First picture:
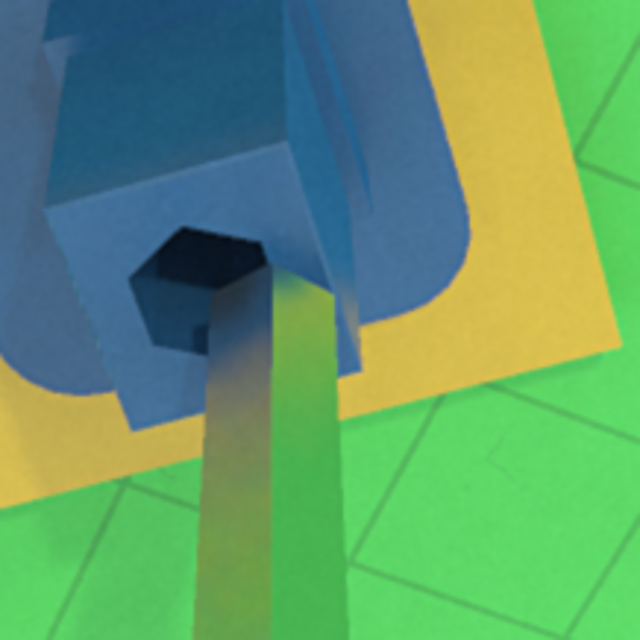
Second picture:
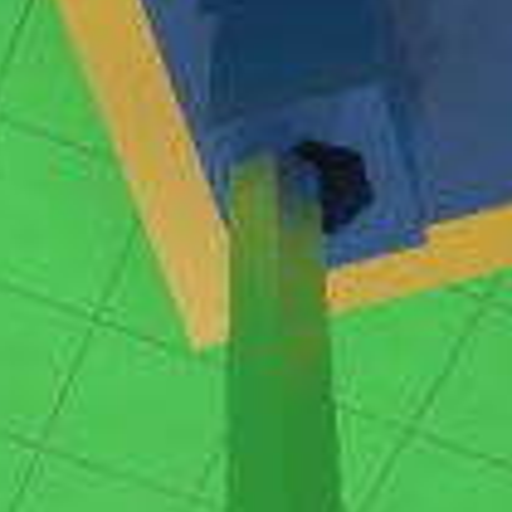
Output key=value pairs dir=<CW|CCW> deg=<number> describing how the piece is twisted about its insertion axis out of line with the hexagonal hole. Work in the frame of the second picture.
dir=CW deg=17
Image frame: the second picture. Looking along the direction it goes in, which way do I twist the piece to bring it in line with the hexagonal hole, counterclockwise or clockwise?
Twist it 17° counterclockwise.
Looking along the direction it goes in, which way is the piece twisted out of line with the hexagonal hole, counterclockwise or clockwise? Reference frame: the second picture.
It's twisted 17° clockwise out of line.
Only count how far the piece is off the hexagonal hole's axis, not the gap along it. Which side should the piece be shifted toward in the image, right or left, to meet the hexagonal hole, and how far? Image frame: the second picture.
Right, 6 mm
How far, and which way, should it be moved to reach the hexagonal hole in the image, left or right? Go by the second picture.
6 mm right
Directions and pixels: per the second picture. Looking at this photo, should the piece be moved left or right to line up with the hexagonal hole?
It should be moved right.
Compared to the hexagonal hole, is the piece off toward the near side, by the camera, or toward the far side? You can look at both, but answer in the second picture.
Toward the near side, 2 mm.
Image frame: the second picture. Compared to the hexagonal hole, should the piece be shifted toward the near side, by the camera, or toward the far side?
Toward the far side, 2 mm.
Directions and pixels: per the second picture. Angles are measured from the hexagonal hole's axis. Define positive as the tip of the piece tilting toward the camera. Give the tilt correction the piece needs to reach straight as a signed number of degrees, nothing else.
-2
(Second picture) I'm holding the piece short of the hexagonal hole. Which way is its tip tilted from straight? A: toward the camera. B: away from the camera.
A
